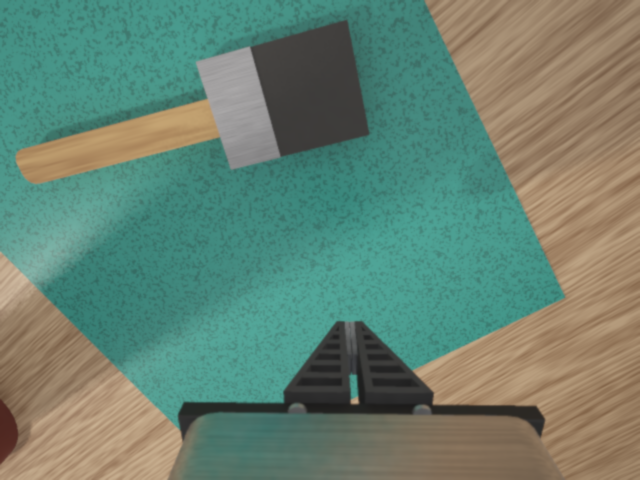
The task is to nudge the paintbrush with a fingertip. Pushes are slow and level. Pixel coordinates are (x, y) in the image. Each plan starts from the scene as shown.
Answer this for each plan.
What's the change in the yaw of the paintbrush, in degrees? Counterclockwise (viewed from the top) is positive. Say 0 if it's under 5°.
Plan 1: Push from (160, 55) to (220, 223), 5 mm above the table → 47
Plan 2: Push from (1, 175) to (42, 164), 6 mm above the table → 0
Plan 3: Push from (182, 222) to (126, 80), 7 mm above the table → -28
